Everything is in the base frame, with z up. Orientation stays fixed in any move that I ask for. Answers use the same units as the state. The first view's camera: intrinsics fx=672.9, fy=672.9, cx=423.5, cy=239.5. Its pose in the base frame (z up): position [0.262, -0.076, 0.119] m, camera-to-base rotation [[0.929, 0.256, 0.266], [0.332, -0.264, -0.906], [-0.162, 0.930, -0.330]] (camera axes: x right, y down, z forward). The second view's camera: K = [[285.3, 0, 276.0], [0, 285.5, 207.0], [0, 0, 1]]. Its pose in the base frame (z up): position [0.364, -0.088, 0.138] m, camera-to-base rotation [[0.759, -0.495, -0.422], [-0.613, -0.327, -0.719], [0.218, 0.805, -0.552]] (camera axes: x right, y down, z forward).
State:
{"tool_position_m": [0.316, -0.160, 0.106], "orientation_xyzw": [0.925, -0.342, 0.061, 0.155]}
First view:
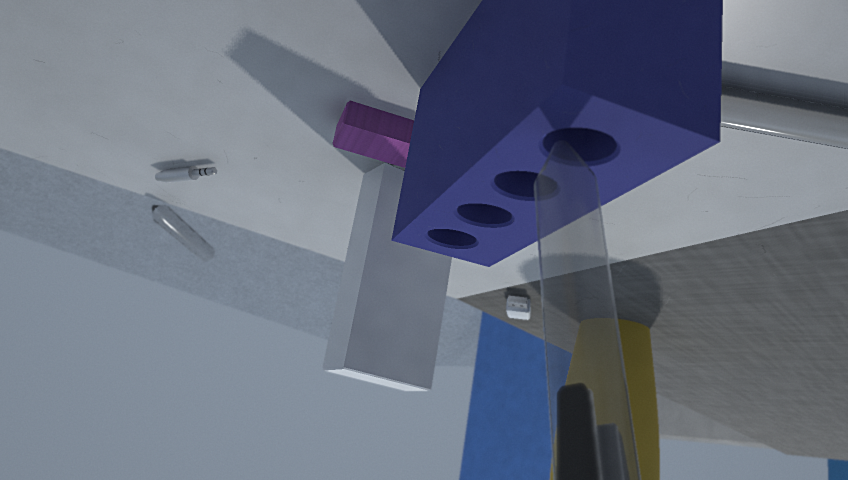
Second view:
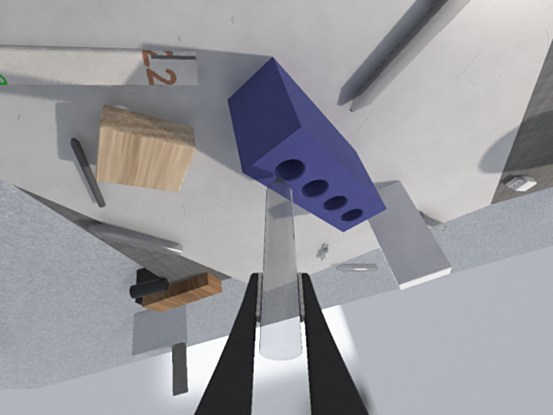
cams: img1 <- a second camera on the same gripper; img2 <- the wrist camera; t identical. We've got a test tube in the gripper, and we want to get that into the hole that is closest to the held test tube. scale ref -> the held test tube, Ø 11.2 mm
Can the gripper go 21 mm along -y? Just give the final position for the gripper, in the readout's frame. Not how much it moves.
[0.316, -0.181, 0.106]
